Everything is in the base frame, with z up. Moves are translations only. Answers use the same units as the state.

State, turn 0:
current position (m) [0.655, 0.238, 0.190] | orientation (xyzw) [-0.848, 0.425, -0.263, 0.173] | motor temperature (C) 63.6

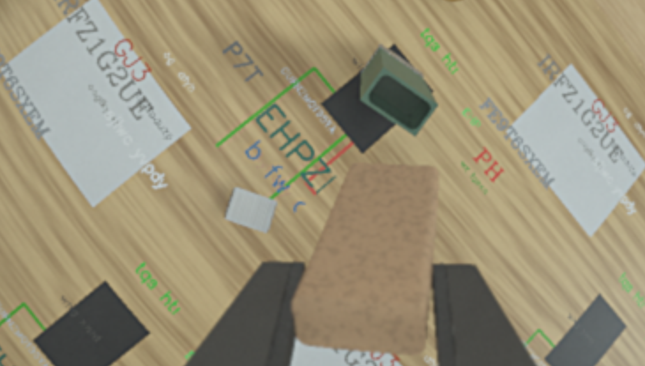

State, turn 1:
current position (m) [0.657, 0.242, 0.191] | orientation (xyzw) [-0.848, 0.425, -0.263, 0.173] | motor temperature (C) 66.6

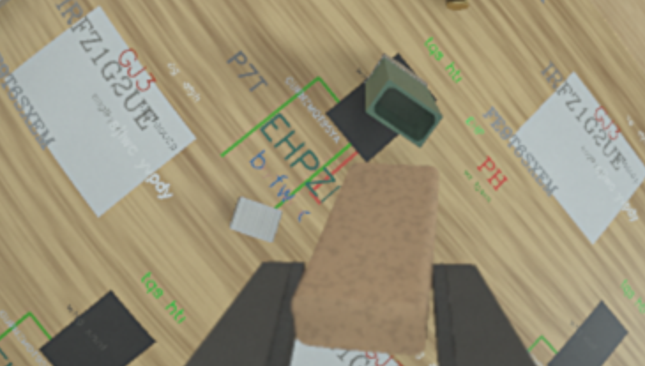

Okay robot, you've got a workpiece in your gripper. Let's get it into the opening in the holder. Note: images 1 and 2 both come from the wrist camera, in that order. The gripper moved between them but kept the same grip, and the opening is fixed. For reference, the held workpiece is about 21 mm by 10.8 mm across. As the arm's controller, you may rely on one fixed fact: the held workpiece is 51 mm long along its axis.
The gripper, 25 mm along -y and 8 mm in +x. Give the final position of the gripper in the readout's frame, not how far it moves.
[0.665, 0.217, 0.191]

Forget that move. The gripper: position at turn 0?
[0.655, 0.238, 0.190]
